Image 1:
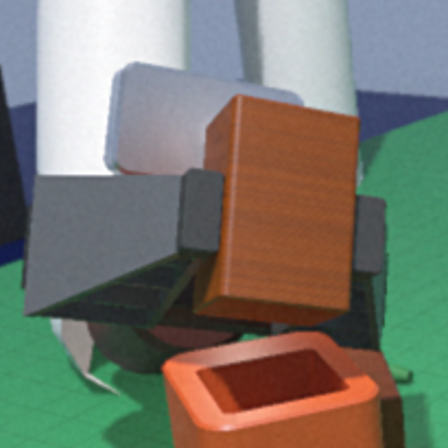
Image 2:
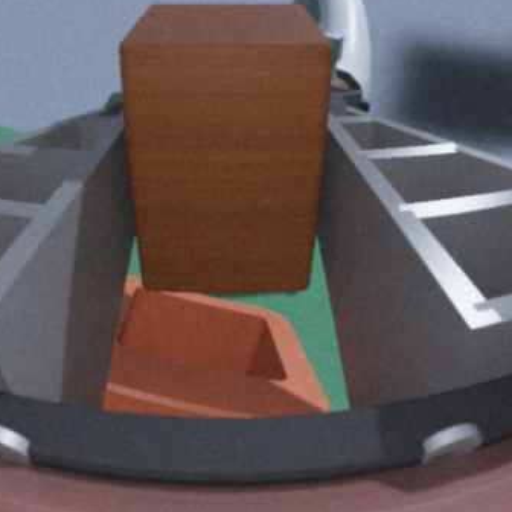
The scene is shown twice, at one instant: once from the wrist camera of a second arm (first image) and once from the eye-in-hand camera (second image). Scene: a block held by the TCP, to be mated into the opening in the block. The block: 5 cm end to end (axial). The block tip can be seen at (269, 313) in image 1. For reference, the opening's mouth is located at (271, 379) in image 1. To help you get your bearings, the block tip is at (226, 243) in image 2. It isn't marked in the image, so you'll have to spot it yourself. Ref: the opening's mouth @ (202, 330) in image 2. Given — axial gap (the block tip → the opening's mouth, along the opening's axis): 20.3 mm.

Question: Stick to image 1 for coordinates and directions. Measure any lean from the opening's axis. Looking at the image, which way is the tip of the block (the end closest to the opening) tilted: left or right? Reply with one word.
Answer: left
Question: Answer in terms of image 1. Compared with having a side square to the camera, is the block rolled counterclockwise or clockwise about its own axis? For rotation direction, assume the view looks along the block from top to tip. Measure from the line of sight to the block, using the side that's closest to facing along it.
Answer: Counterclockwise
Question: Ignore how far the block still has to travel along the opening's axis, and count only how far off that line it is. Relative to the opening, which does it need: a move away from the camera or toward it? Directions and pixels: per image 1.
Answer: away
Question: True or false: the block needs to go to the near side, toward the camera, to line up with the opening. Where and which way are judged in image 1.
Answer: False
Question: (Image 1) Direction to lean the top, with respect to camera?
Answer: Toward the camera.
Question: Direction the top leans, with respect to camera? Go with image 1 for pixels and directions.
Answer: Away from the camera.
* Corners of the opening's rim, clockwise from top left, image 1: (193, 370), (312, 347), (352, 389), (224, 416)
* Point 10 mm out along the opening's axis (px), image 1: (267, 344)
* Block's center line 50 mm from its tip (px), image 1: (282, 122)
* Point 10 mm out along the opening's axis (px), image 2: (215, 292)
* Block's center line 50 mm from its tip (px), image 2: (226, 21)
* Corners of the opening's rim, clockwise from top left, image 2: (136, 285), (265, 317), (289, 382), (115, 344)
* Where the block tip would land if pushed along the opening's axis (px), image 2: (201, 321)
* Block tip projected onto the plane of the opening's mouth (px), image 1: (277, 385)
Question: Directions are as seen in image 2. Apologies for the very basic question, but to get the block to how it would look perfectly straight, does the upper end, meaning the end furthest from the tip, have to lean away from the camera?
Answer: Yes
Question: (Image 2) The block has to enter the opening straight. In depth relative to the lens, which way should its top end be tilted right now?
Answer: Away from the lens
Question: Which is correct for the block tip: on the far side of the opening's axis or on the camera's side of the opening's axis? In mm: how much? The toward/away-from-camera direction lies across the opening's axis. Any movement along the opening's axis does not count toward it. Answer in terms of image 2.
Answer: Far side, 4.8 mm
